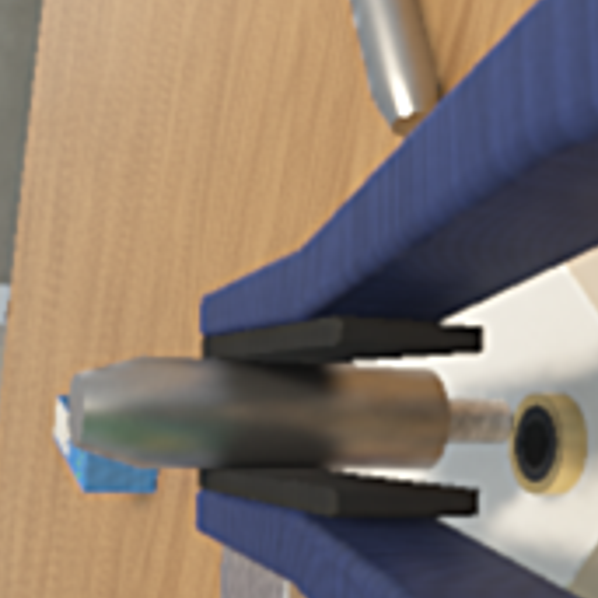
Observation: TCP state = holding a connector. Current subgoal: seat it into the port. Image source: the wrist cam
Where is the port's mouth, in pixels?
[535, 443]

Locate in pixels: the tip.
[505, 421]

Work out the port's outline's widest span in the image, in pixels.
49

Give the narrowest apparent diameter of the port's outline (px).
27

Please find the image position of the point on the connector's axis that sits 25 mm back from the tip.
[313, 416]

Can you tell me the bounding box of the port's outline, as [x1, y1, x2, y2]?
[522, 419, 548, 468]

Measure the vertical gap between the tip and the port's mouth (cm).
0.33

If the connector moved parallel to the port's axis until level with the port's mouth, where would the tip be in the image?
[527, 422]

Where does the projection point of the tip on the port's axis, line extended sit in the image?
[512, 443]

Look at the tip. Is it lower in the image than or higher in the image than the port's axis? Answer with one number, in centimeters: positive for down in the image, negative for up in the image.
-0.25

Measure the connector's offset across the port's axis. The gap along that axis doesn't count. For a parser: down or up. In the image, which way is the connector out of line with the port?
up

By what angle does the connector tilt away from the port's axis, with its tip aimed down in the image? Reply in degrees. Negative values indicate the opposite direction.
0
